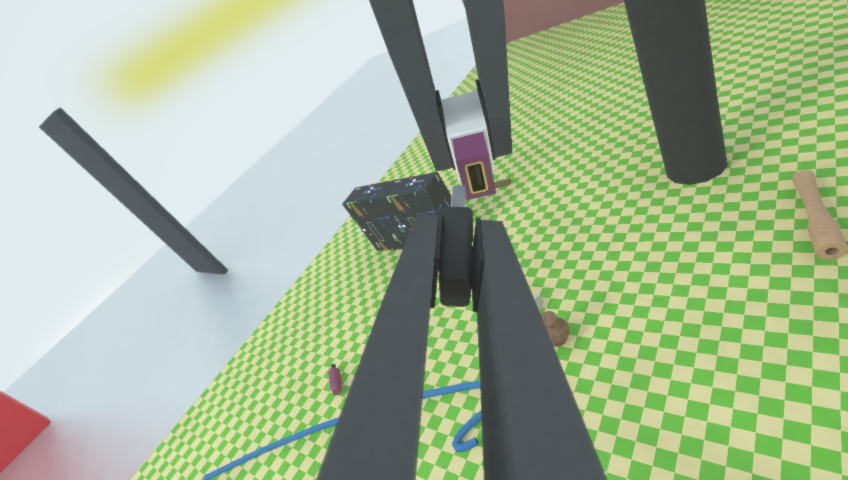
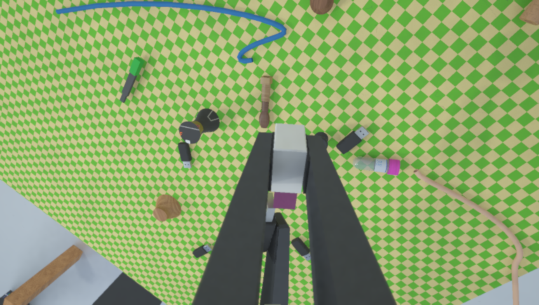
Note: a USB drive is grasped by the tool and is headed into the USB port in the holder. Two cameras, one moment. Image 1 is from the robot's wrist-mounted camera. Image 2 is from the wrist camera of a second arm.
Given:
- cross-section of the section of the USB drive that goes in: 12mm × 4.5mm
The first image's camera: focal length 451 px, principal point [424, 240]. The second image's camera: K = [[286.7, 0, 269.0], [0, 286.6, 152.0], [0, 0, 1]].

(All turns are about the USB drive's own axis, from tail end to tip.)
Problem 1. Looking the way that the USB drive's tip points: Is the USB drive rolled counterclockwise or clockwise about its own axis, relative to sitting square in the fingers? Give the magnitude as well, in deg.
5° counterclockwise
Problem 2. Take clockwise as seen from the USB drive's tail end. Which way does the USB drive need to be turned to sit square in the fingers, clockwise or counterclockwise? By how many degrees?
5° clockwise
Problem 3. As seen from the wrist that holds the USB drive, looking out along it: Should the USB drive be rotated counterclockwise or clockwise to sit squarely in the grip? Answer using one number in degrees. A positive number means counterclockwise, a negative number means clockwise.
-5
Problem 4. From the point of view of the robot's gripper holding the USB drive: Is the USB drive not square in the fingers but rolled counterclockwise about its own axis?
Yes
